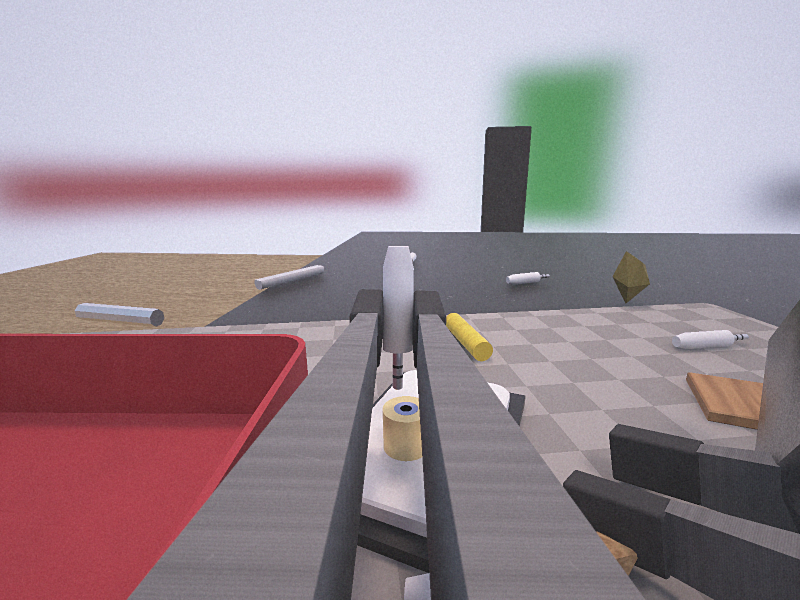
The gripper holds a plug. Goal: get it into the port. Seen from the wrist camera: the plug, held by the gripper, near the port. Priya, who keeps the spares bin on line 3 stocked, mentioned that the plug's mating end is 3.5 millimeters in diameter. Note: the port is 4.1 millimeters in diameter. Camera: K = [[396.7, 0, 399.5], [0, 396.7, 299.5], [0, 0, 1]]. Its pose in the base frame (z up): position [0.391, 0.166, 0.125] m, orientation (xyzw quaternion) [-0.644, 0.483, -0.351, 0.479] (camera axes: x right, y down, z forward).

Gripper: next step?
Swing the plug's back end 8° toward the viewer, pivoting on its bottom. Move the plug 2.8 mm to the right and 1.9 mm toward the viewer. Then guide it straight in.

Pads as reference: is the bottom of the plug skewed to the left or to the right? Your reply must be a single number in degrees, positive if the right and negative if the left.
1

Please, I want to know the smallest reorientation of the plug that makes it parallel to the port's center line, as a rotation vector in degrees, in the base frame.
[1, -8, 0]

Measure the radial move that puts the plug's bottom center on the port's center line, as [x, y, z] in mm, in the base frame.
[-1.0, -3.2, 0.0]

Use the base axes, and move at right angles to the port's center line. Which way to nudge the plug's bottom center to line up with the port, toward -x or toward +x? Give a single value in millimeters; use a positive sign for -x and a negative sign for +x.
1.0

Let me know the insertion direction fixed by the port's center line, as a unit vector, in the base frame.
[0.00, 0.00, -1.00]

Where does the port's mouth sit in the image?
(406, 408)

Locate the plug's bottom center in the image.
(397, 388)

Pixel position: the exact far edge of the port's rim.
(406, 405)

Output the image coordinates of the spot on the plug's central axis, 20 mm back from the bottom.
(398, 331)

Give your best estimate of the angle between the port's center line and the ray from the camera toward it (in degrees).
58

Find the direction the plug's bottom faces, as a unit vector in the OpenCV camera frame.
[0.00, 0.99, 0.16]

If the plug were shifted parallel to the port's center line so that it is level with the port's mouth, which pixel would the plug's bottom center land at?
(398, 405)
